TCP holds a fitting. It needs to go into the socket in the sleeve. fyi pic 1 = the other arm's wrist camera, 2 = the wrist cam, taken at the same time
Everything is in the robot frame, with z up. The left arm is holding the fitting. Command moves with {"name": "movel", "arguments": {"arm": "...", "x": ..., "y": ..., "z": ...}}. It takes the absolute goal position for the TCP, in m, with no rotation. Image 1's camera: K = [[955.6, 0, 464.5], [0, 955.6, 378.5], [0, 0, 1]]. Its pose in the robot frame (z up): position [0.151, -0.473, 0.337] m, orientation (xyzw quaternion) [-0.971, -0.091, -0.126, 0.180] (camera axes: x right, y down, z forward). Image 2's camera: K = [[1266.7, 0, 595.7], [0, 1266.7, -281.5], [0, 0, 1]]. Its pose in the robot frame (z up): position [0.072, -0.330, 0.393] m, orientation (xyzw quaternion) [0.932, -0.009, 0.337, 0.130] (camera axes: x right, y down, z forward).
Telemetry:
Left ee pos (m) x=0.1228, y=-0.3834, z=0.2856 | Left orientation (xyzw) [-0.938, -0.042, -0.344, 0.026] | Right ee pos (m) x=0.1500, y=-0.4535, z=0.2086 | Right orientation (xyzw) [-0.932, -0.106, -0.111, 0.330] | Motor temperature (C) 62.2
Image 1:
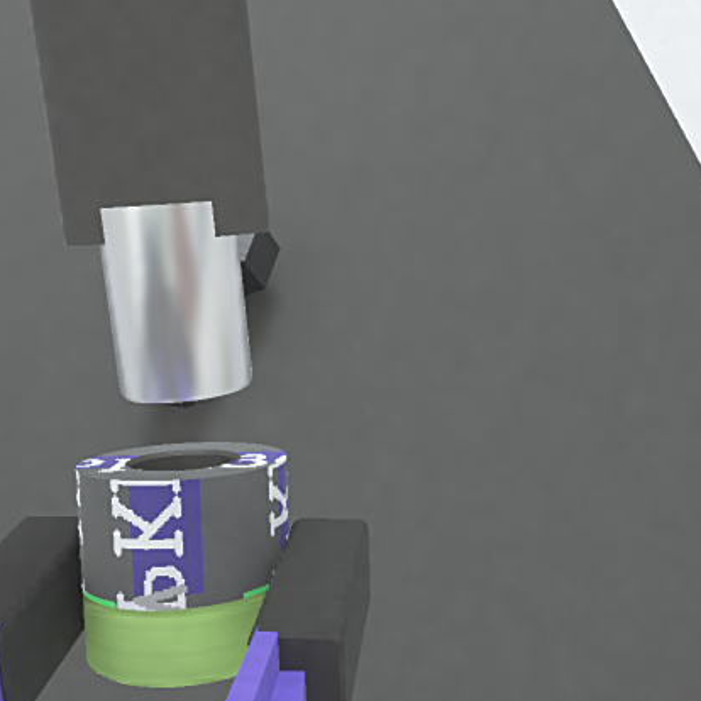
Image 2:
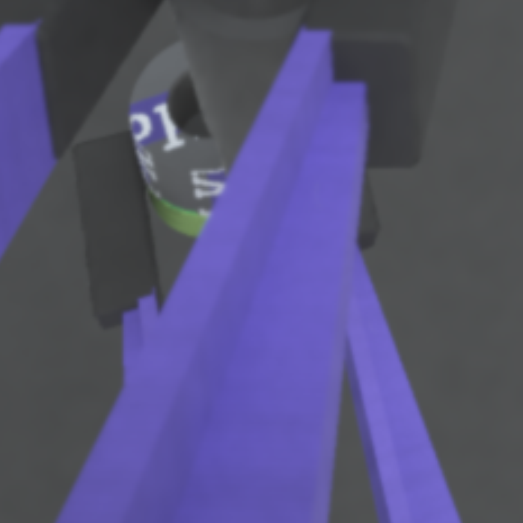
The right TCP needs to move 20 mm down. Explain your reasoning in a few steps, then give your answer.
Now at x=0.1500, y=-0.4535, z=0.2086
Move by x=0.0000, y=0.0000, z=-0.0200
x: 0.1500 + 0.0000 = 0.1500
y: -0.4535 + 0.0000 = -0.4535
z: 0.2086 - 0.0200 = 0.1886
So: {"name": "movel", "arguments": {"arm": "right", "x": 0.1500, "y": -0.4535, "z": 0.1886}}
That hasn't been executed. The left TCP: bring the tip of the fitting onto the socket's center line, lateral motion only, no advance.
{"name": "movel", "arguments": {"arm": "left", "x": 0.1193, "y": -0.3713, "z": 0.2583}}
